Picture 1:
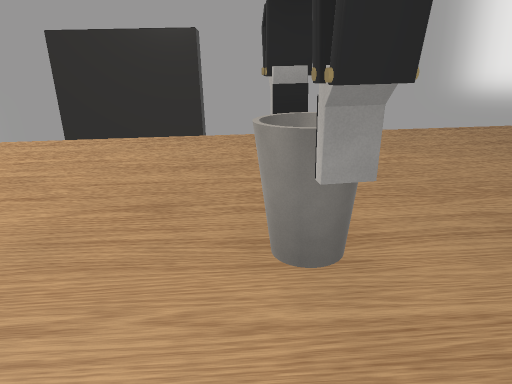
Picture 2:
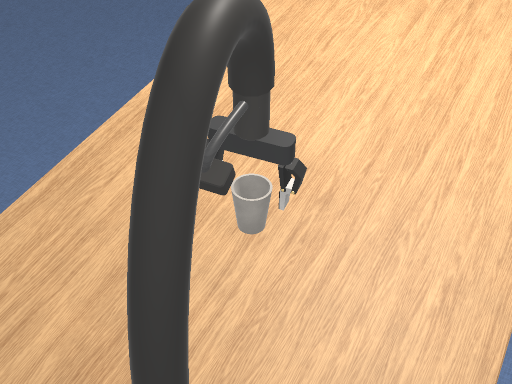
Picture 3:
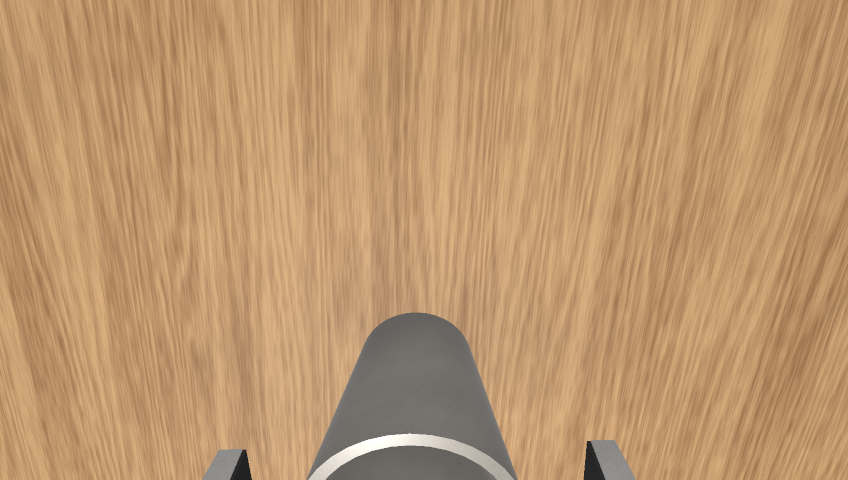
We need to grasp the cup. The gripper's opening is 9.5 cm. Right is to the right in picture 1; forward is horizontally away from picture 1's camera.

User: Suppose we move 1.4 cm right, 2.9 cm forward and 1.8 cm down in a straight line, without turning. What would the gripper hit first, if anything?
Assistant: The cup
